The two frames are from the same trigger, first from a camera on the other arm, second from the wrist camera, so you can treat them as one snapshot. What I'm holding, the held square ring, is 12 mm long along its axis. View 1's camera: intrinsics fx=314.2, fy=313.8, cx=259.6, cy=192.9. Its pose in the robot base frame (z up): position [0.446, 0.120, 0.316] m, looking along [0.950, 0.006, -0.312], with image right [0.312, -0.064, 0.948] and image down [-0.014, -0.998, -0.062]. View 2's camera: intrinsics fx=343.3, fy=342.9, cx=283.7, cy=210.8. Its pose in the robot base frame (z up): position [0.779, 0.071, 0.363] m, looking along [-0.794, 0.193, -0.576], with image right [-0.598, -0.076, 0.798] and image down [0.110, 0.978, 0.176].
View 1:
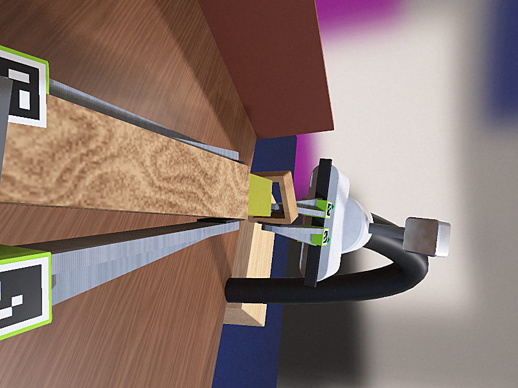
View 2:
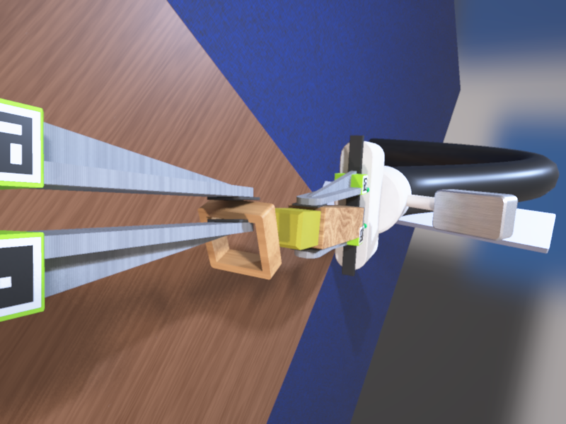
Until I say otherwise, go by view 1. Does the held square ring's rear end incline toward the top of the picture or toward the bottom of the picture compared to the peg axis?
up
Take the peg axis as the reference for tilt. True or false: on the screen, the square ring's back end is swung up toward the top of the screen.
True
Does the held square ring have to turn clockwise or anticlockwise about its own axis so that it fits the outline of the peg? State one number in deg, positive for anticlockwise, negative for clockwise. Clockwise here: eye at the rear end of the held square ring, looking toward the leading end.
1
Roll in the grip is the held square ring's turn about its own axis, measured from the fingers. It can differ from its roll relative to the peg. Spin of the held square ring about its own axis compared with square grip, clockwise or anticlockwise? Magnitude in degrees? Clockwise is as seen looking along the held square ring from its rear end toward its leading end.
clockwise, 7°
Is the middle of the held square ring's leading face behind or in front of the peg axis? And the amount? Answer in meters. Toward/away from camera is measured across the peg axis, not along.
behind, 0.0078 m
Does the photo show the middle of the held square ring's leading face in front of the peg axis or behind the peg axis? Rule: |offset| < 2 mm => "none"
behind
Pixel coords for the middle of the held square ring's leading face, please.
[264, 200]
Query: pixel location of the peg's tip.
[257, 198]
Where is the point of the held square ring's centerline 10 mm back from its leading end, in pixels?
[271, 195]
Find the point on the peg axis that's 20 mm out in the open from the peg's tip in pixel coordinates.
[271, 201]
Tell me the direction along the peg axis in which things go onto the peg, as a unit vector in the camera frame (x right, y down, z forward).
[-0.48, -0.11, -0.87]
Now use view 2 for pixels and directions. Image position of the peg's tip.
[282, 228]
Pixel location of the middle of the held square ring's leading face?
[247, 231]
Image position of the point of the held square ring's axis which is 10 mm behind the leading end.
[237, 241]
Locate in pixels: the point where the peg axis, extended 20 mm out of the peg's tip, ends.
[265, 230]
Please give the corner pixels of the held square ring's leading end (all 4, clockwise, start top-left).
[212, 196], [274, 203], [282, 265], [224, 254]
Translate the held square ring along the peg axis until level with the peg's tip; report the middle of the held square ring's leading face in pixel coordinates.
[270, 228]
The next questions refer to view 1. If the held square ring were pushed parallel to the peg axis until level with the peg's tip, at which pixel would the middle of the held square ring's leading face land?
[246, 197]
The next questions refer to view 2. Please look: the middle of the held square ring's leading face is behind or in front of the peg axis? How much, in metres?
behind, 0.0078 m
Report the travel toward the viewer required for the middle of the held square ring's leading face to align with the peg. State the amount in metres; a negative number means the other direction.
0.0078
